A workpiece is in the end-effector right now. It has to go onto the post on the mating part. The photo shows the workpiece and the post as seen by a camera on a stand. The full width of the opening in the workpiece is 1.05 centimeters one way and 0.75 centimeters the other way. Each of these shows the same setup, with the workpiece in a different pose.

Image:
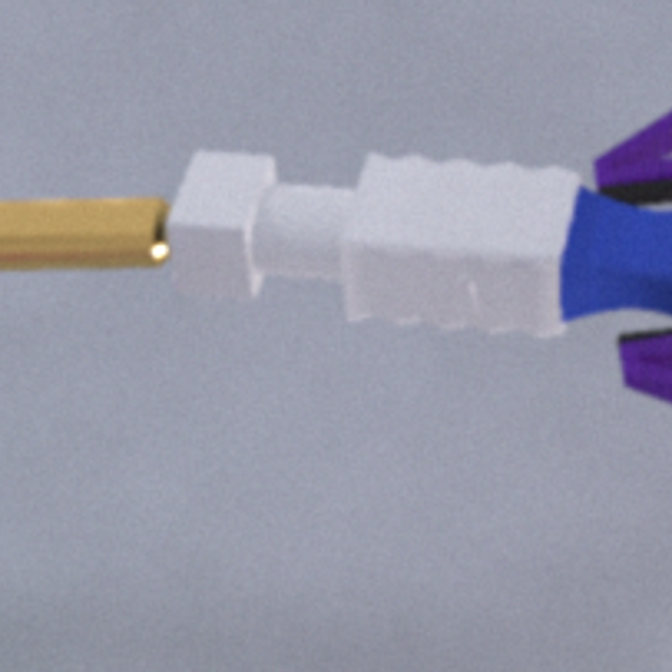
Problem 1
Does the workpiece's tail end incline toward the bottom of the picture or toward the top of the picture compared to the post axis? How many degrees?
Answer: Down, 6°
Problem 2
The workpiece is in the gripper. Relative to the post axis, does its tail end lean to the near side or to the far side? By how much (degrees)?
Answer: Near side, 5°
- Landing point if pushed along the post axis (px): [166, 221]

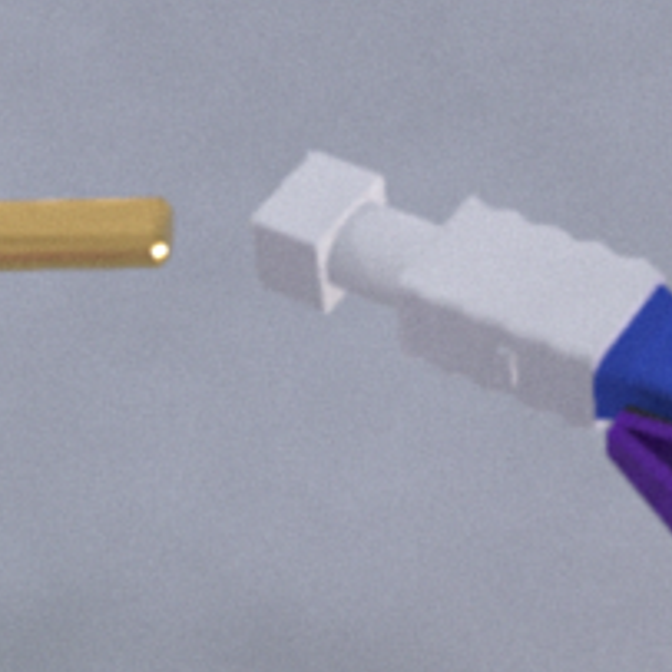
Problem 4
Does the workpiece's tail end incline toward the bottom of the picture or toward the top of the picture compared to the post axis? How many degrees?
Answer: Down, 20°
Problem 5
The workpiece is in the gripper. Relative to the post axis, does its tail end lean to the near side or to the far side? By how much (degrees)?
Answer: Near side, 21°
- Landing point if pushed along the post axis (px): [167, 220]

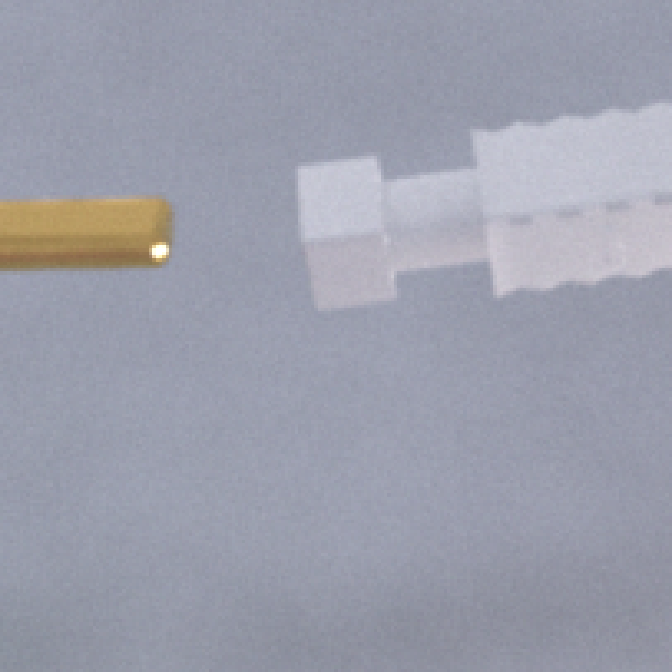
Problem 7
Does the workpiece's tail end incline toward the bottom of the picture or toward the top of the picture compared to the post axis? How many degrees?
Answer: Up, 7°
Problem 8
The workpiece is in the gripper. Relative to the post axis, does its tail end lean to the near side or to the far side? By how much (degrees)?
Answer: Far side, 4°
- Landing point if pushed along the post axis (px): [167, 241]

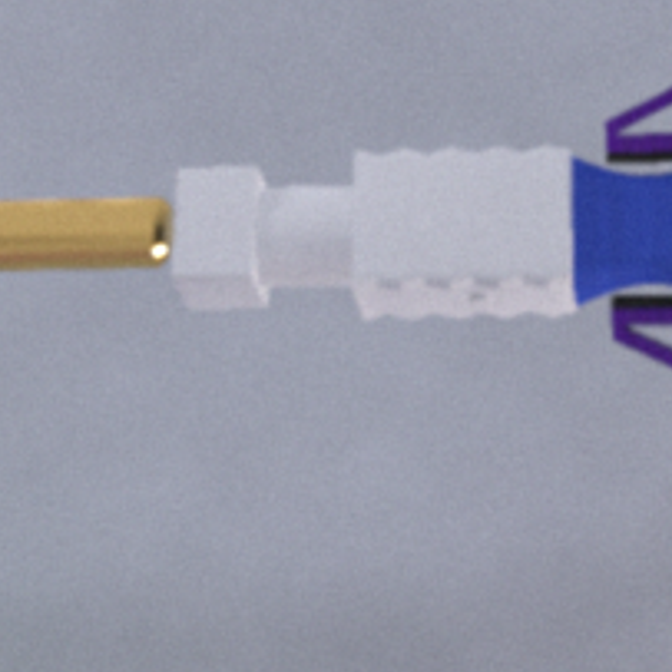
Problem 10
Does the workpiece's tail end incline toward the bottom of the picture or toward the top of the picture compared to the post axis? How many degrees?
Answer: 0°
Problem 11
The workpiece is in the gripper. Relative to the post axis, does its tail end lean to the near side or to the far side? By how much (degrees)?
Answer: 0°
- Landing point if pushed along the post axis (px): [164, 239]

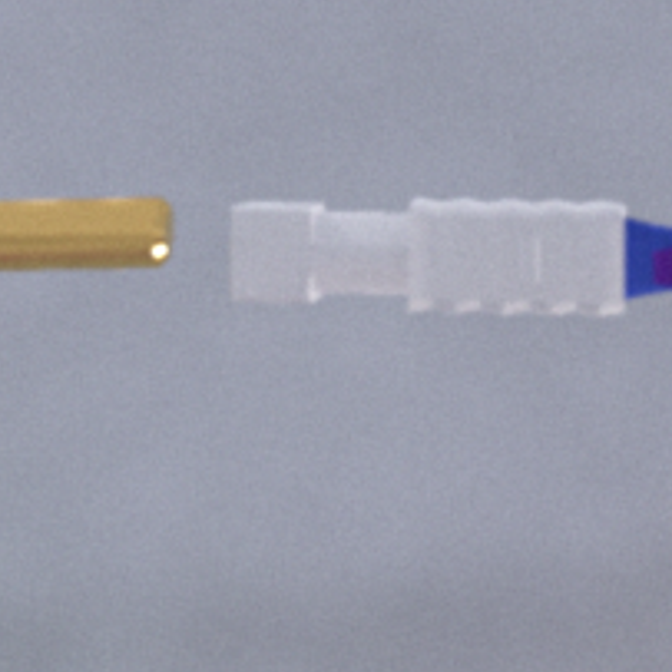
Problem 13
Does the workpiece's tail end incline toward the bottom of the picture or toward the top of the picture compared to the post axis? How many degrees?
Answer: Down, 2°
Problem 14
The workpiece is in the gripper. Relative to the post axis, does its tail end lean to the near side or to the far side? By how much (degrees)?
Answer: Far side, 2°
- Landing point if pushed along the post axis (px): [175, 252]

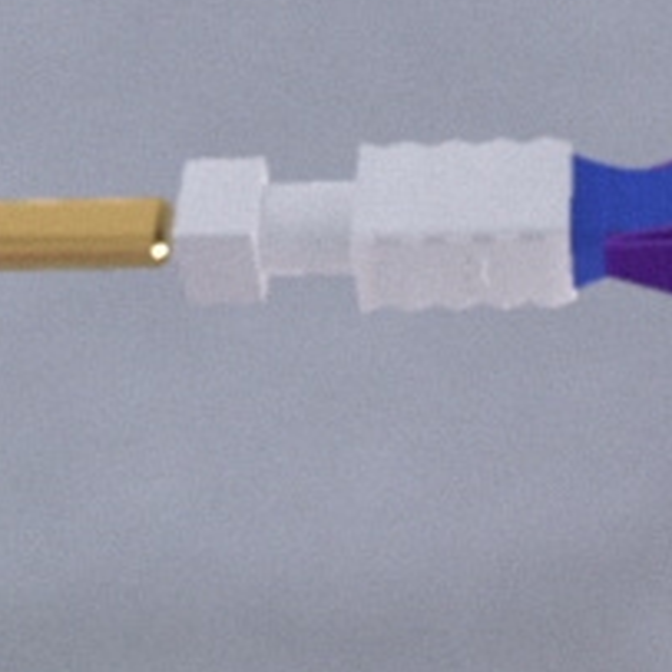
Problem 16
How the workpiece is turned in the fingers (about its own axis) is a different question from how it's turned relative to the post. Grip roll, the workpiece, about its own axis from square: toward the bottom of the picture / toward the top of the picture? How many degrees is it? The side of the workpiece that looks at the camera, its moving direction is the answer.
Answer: Down, 24°
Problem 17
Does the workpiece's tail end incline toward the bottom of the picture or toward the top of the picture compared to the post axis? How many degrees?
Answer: 0°
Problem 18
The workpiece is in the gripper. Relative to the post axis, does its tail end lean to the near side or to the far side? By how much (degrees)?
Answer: 0°
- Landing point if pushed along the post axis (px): [169, 231]

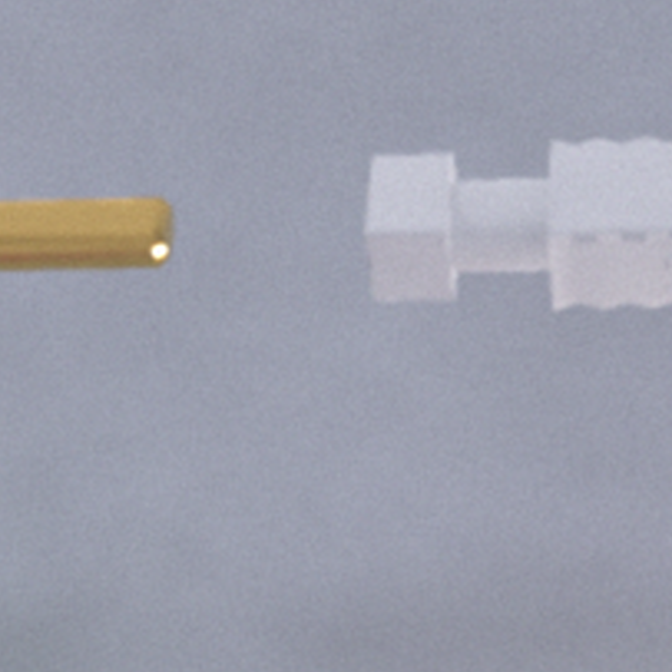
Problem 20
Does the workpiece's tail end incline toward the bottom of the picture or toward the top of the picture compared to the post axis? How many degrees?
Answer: 0°
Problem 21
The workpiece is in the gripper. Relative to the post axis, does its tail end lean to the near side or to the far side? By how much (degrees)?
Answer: 0°
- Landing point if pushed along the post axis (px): [169, 232]

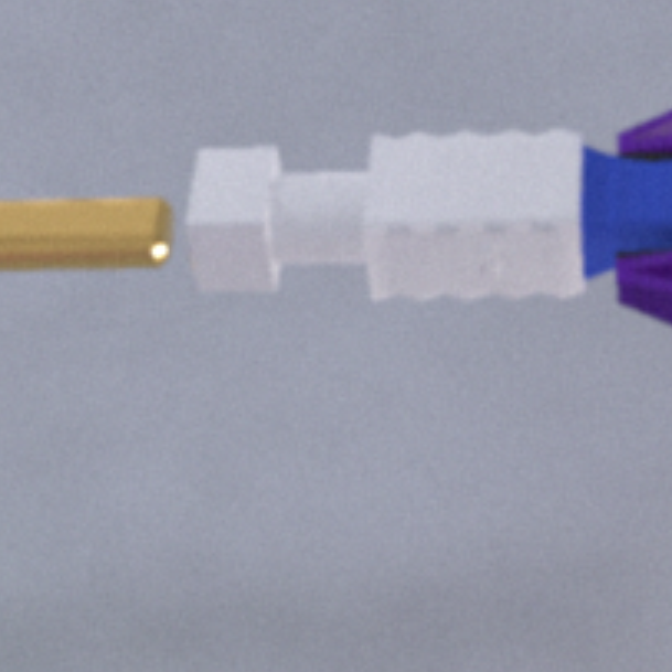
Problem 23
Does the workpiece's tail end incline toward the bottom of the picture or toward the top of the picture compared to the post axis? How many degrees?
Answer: 0°
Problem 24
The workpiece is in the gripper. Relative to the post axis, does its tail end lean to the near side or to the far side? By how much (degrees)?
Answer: 0°
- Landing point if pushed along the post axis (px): [172, 220]
